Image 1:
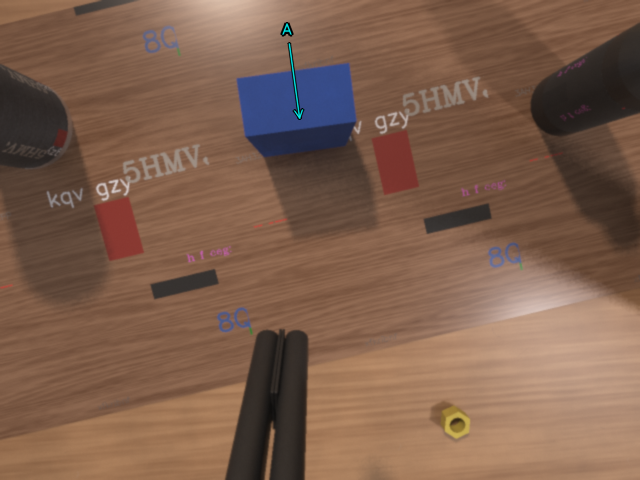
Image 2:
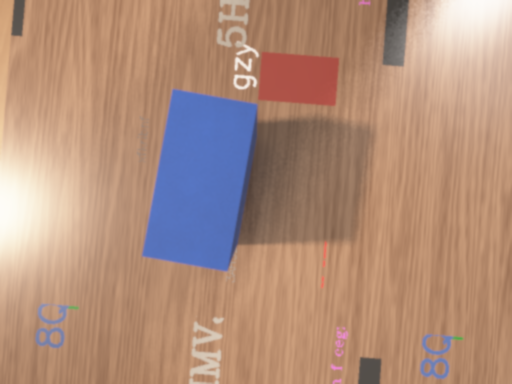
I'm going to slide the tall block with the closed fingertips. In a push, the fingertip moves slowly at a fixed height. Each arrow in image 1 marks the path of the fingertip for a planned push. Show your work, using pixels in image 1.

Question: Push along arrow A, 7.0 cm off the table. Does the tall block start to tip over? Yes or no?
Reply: Center of mass: [299, 117]
Path: [289, 43] to [299, 118]
The push is 7.0 cm up, and the edge of the base is 1.6 cm past the center of mass.
Tipping takes table friction over about 0.2, and most tables have more.
Answer: Yes
